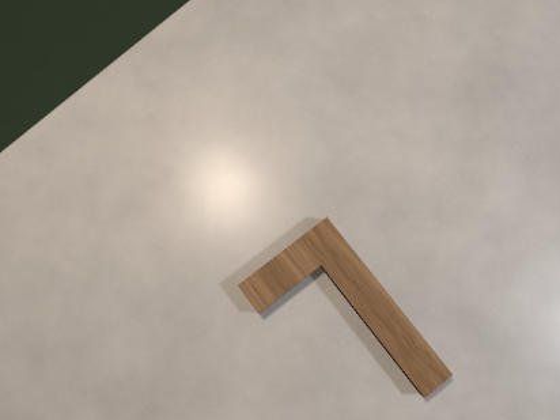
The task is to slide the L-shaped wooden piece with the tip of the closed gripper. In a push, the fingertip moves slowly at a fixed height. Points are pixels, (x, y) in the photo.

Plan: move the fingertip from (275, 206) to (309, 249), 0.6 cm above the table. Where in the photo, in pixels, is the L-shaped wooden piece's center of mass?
(346, 296)

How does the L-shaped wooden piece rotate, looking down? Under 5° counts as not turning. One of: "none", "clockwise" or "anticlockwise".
none
